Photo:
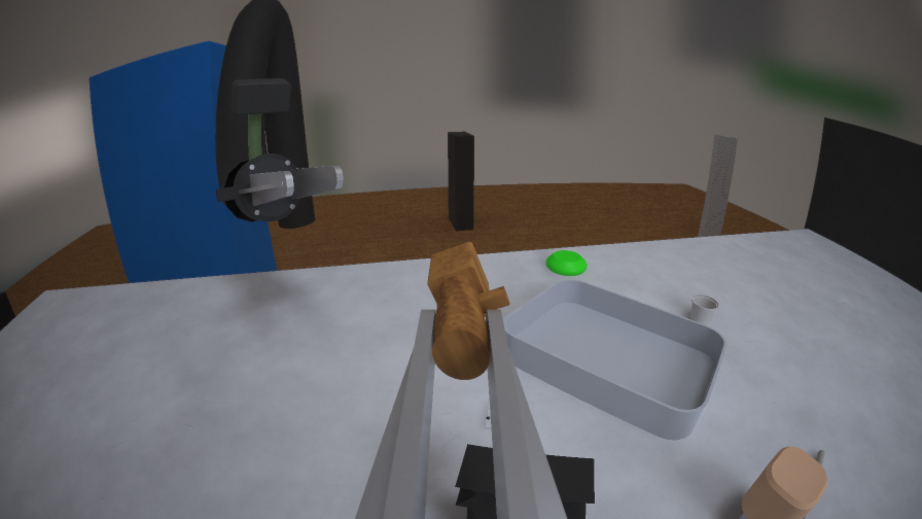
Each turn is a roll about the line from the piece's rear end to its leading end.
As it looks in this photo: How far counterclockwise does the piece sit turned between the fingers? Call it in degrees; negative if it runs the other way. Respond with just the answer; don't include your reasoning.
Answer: 21.0
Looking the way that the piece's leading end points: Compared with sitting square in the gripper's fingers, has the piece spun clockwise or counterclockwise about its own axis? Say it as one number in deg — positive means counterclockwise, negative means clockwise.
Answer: 21.0
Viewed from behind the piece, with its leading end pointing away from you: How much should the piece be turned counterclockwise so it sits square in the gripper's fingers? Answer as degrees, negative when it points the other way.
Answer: -21.0
